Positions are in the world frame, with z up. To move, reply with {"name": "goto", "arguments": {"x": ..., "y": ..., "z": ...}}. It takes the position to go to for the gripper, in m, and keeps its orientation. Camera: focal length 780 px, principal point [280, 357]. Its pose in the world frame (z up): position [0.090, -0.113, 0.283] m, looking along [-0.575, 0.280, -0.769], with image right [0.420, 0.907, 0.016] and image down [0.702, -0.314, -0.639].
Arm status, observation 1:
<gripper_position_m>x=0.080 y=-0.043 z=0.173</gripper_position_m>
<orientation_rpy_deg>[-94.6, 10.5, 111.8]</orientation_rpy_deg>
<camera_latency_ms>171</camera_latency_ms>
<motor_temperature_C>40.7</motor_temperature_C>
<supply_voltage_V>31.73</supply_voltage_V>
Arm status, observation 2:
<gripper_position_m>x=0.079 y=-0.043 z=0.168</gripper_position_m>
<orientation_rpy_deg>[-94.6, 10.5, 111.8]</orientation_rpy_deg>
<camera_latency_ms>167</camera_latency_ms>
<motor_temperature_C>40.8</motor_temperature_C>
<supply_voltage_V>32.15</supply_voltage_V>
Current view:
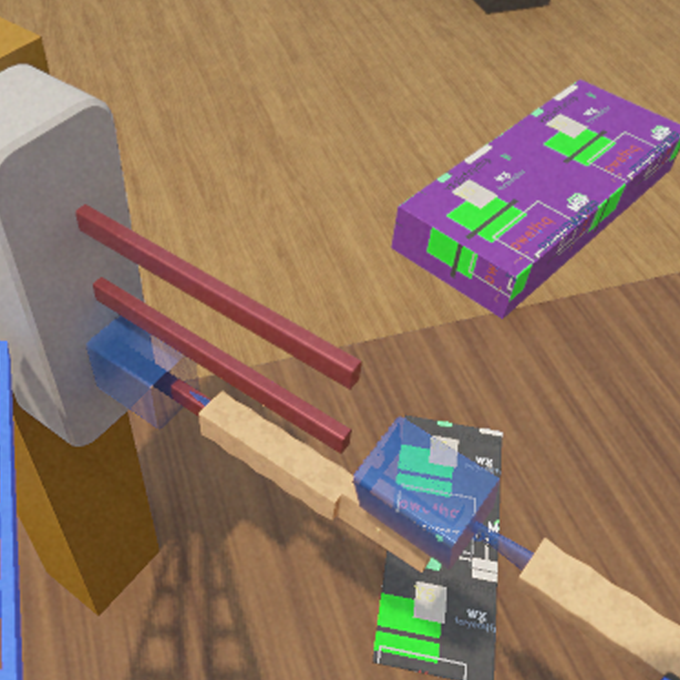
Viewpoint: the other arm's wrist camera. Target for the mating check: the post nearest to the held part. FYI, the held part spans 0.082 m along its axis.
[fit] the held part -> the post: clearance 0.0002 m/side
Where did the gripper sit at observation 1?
x=0.080 y=-0.043 z=0.173

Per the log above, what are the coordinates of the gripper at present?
x=0.079 y=-0.043 z=0.168
